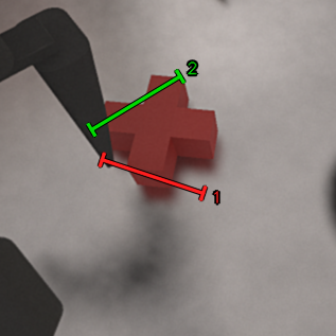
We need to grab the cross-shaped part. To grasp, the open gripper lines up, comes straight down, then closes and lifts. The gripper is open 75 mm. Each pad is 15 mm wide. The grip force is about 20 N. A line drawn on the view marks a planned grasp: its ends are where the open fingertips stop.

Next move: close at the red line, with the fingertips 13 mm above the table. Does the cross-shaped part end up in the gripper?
Yes.
